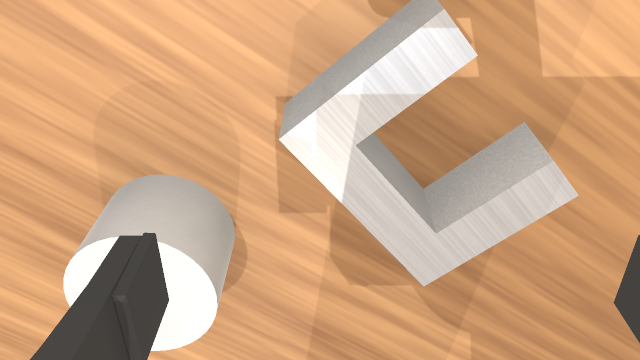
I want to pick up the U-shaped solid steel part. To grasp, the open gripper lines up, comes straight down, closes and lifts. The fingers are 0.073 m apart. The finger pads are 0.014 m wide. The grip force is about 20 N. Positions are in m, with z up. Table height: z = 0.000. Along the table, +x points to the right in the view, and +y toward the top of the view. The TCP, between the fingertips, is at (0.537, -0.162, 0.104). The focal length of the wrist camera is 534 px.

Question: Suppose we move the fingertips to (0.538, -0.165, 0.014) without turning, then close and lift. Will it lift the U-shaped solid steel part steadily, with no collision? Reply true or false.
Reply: true
